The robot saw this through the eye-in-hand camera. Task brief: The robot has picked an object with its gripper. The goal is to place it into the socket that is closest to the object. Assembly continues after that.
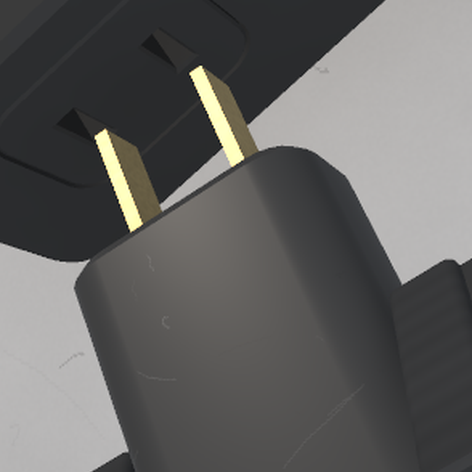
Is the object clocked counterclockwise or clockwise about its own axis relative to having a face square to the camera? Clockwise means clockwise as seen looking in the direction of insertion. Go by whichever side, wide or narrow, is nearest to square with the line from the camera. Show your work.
Across its leading end, its midline runs from (109, 142) to (213, 73)
Square to the camera, that would run from (100, 134) to (221, 83)
So it's rolled about 20° counterclockwise
=> counterclockwise

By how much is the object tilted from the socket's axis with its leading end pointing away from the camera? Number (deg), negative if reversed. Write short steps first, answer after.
If it were straight, the object would be seen about 55° from end-on
It's seen about 58° from end-on
Its tail end leans 58 - 55 = 3° farther from the camera, so its leading end points closer to the camera
=> -3

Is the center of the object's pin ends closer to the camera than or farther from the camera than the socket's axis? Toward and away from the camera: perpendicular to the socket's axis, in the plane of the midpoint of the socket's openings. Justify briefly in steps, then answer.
Leading end at (161, 108), socket at (127, 90)
Gap along the axis ≈ 3.2 mm
Pushed straight in, it lands at (148, 88)
Its miss has a component of 10.0 px farther from the camera
Scale that way ≈ 5.47 px/mm
Offset = 10.0 / 5.47 = 1.8 mm
=> farther

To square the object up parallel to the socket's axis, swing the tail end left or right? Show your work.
Leading end at (161, 108)
30 mm back along its center line: (264, 352)
If it were straight, that would be at (304, 323)
The difference has a component of 49.4 px left
At about 10.61 px/mm, that's 49.4 / 10.61 = 4.7 mm
Its tail end leans asin(4.7 / 30) = 9° that way, so its leading end points right
=> right

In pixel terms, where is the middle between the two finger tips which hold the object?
(297, 423)

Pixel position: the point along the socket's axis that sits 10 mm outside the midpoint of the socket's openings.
(168, 154)

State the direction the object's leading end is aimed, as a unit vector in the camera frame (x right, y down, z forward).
[-0.39, -0.76, 0.51]
